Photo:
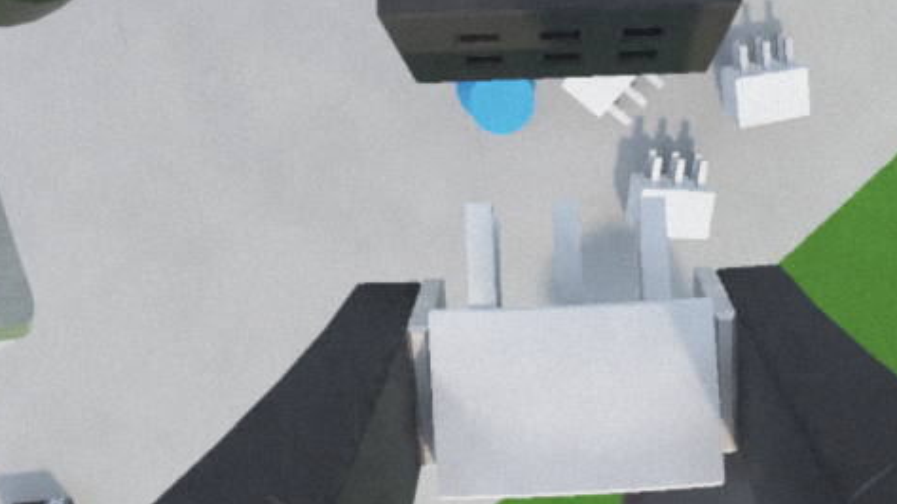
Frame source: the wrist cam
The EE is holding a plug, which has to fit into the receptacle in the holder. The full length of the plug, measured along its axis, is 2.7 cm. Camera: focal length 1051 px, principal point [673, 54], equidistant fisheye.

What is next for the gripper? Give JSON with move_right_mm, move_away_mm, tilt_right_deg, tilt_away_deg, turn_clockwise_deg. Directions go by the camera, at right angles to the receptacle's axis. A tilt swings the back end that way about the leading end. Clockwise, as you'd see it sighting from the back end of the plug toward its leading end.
{"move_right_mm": 0.2, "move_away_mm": -0.4, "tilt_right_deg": 0, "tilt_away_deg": 0, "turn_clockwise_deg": 0}

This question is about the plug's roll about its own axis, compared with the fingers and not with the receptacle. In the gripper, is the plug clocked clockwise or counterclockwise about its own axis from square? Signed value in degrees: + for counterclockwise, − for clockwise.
0
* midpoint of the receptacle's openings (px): [560, 49]
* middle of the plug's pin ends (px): [565, 206]
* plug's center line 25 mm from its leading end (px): [579, 465]
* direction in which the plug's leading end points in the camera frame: [-0.06, -0.96, 0.26]
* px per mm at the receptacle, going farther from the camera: 2.7
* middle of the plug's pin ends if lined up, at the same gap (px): [567, 206]
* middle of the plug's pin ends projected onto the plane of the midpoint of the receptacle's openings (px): [558, 50]
